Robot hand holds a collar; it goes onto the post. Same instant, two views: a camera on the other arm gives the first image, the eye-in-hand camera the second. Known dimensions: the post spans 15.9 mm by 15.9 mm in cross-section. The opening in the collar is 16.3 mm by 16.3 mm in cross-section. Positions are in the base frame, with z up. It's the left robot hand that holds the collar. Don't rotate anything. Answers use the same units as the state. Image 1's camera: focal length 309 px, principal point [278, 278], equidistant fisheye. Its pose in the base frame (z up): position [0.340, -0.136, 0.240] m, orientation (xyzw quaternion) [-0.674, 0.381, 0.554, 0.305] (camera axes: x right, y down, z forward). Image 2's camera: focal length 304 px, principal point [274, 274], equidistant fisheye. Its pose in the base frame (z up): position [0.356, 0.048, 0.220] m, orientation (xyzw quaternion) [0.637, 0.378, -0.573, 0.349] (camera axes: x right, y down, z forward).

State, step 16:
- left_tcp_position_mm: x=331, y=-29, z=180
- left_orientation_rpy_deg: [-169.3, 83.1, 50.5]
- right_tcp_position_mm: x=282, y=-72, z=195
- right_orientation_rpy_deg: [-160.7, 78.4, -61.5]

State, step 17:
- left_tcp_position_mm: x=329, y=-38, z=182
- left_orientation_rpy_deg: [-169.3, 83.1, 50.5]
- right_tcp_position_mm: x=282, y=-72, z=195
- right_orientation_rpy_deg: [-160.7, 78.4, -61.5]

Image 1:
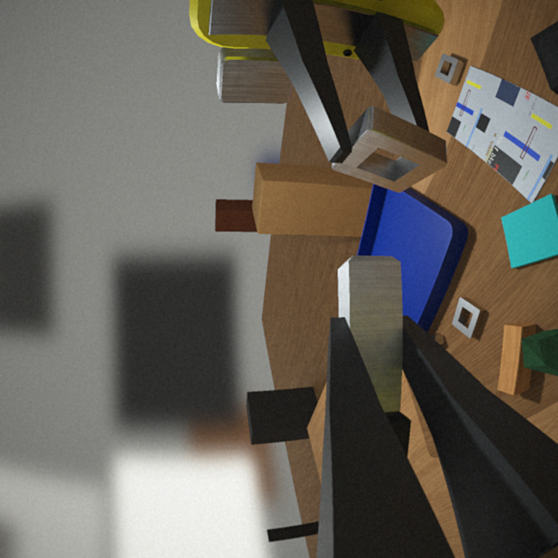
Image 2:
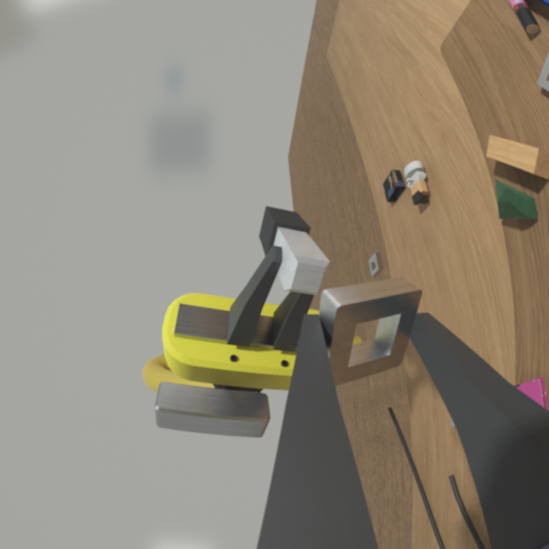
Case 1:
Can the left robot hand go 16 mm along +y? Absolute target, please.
x=329, y=-22, z=182
